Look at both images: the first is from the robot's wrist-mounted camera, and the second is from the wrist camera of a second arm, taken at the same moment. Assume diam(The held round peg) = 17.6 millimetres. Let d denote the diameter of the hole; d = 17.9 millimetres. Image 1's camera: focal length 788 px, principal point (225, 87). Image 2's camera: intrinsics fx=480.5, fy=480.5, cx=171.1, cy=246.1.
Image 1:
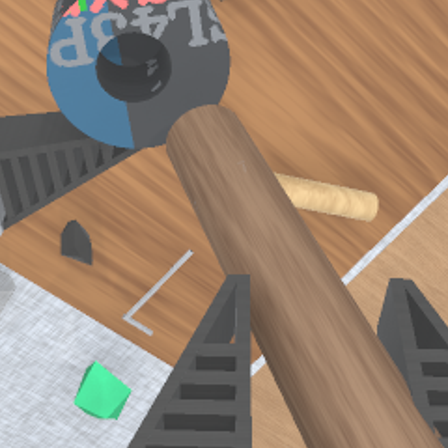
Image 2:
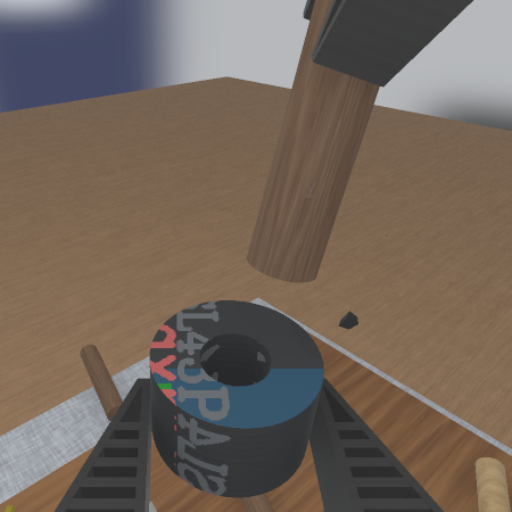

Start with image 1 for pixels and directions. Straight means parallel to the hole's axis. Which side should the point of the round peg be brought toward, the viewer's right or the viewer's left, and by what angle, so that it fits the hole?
The viewer's right, 9°

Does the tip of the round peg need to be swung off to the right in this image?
Yes.

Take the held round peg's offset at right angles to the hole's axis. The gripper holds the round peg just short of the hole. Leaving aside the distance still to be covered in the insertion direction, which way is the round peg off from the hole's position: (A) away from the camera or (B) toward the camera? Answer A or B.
A

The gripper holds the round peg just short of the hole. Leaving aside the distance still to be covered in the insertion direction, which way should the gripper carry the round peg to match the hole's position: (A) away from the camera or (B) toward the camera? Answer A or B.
B

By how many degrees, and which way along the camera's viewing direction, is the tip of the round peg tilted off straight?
11° toward the camera

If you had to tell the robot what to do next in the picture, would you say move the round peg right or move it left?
I'd say move it left.

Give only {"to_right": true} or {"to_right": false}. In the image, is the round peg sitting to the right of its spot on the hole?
{"to_right": true}
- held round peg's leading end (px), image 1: (204, 138)
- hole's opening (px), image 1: (134, 68)
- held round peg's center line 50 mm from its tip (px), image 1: (296, 304)
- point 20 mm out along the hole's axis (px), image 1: (138, 103)
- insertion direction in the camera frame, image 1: [-0.15, -0.40, 0.91]
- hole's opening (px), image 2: (235, 358)
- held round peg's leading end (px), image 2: (281, 265)
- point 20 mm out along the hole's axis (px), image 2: (241, 295)
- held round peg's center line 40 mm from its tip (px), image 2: (330, 102)
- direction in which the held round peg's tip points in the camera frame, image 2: [-0.18, 0.91, 0.38]
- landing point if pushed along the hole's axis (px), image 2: (272, 323)
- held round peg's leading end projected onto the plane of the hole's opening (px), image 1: (193, 102)

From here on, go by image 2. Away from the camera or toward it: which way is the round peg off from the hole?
away

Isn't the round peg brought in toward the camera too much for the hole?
No

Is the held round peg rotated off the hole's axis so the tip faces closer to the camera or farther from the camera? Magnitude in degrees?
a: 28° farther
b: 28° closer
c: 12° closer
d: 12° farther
c

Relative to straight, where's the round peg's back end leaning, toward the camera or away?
It's leaning away from the camera.

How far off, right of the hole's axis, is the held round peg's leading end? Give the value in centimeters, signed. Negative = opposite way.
0.83

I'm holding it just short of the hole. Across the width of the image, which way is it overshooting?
To the right.
